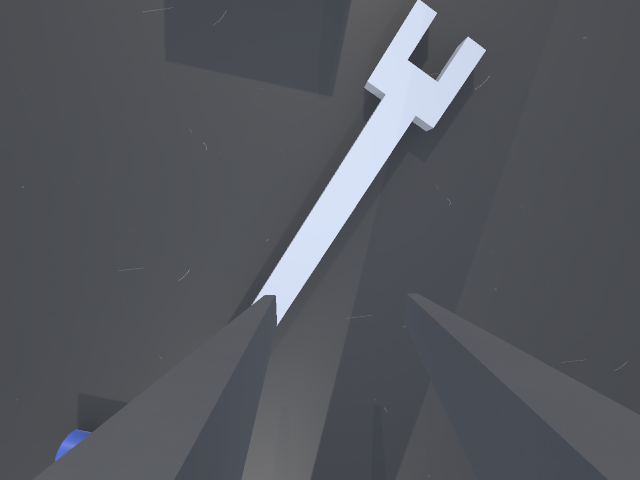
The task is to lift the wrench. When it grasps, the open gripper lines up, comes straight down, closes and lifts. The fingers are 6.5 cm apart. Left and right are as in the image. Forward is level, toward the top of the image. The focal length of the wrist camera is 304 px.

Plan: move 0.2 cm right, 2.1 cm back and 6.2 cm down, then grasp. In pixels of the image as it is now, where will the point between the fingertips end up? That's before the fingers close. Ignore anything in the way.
(337, 300)

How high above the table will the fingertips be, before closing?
1.1 cm

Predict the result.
A finger hits the wrench on the way in.

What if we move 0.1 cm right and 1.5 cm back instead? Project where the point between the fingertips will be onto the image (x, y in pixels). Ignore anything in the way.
(342, 335)

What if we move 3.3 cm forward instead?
(341, 244)
